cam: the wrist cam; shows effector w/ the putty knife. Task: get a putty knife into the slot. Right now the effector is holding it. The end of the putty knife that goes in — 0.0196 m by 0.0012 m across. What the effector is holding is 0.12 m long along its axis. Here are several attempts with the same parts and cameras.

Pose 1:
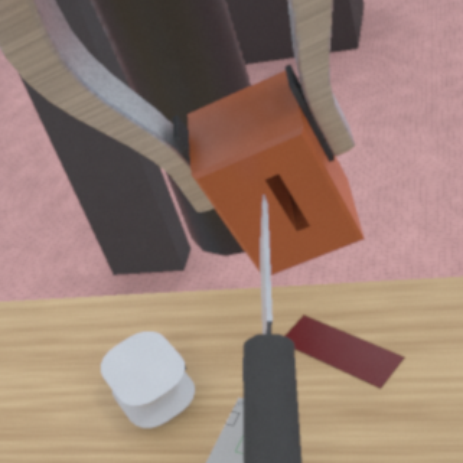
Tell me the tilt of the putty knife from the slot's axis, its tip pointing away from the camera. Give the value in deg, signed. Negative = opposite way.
-2
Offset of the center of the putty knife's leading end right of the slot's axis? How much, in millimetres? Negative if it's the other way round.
-7

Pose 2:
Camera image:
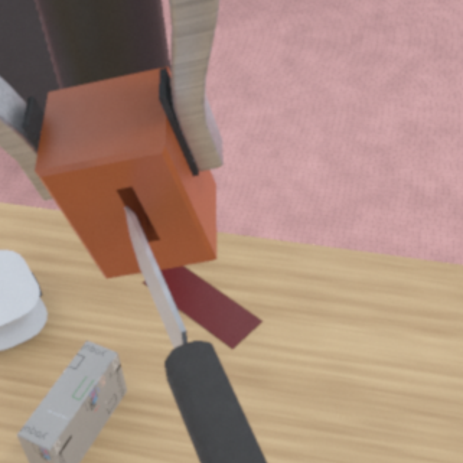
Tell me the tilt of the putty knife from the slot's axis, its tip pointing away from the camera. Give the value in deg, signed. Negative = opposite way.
+7
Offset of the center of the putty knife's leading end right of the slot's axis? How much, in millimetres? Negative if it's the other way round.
-3

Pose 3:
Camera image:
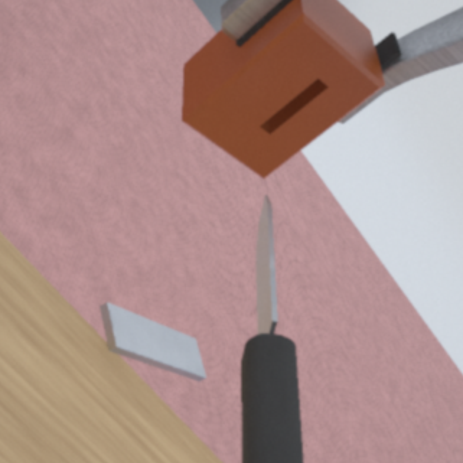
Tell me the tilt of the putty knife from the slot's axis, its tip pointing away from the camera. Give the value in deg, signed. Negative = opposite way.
0
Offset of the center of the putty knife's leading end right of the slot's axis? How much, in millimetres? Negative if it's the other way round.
-11

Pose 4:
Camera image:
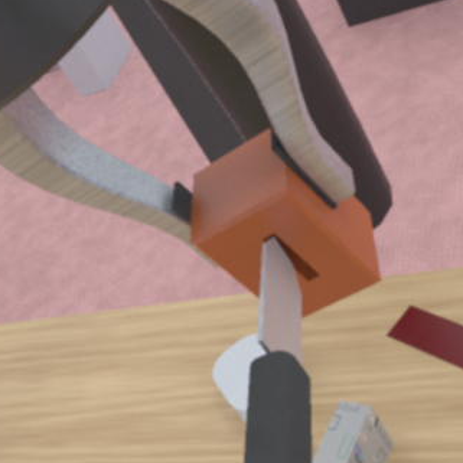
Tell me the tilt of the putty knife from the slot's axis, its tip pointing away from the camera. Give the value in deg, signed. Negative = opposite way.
+10
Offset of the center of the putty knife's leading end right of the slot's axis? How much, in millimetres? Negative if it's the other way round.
-3
